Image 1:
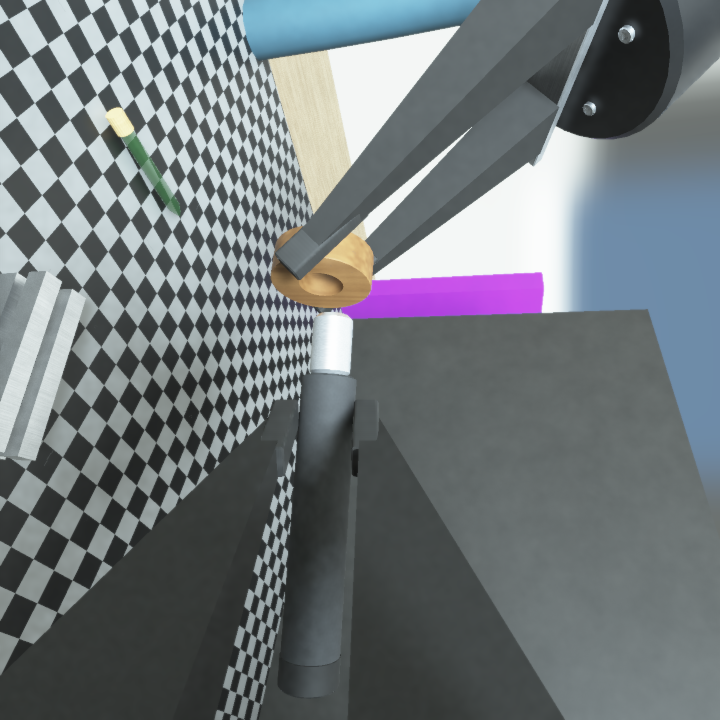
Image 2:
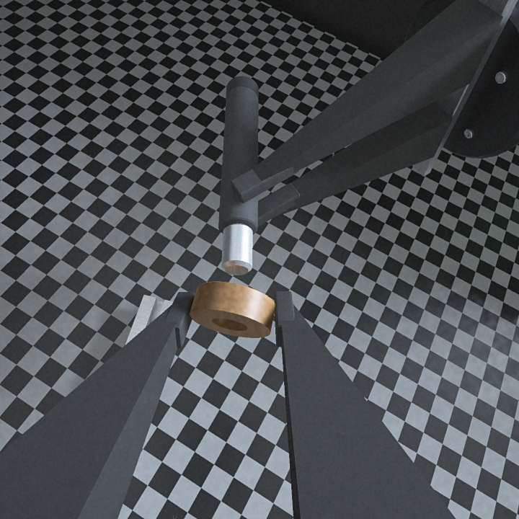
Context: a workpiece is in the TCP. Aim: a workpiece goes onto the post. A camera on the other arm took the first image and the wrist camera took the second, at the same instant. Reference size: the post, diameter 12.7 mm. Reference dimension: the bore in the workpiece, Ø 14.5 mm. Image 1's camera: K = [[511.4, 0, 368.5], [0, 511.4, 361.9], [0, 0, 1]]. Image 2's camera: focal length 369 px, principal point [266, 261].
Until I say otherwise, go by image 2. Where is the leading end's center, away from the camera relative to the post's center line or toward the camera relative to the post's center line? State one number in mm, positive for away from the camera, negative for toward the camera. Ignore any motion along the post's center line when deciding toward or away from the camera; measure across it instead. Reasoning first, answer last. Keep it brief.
Image 2: leading end at [236, 298], post at [236, 270]
Image 1: leading end at [321, 284], post at [333, 316]
Let g be the gap along the axis, d the offset away from image 2's camera, and s the offset to the right in image 2
s ≈ 0.2 mm
In image 2 it looks 11.5 mm out along the axis: 0.91 g + 0.42 d = 11.5
In image 1 it looks -4.8 mm across the axis (right is positive): -0.97 d - 0.26 s = -4.8
Solving: g = 10.4 mm, d = 4.9 mm
So: 4.9
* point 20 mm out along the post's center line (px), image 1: [337, 256]
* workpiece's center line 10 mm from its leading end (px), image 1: [324, 258]
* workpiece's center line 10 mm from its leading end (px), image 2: [230, 321]
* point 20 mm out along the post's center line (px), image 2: [235, 317]
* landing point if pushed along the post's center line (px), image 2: [237, 275]
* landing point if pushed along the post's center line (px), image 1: [318, 315]
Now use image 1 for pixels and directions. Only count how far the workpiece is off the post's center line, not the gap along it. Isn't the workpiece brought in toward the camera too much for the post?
No
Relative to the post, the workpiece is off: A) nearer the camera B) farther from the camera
B
